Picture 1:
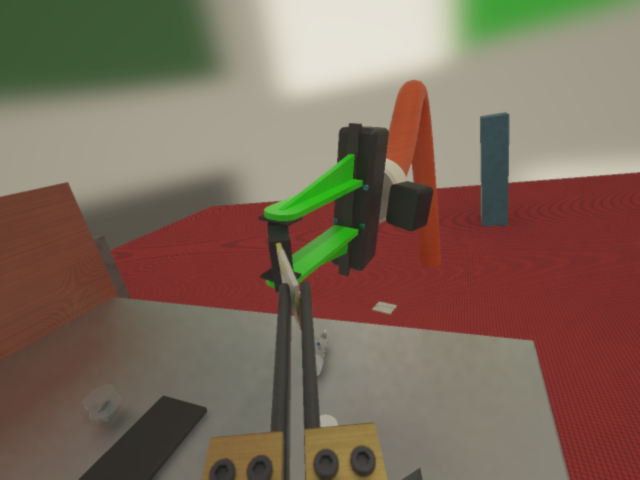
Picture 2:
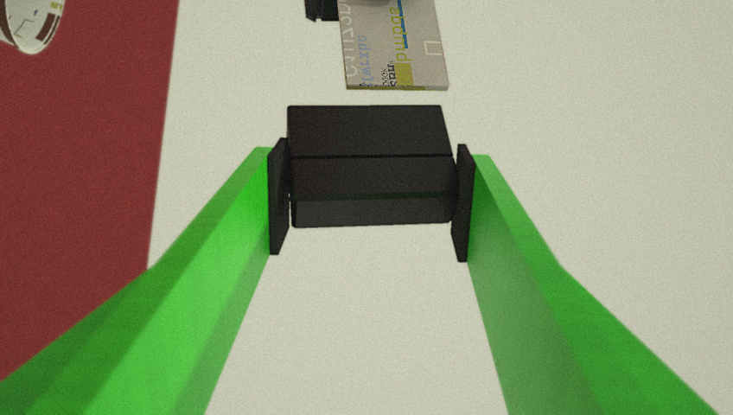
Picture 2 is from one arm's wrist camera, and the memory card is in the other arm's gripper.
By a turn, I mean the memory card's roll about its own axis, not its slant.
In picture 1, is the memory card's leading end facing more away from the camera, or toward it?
away
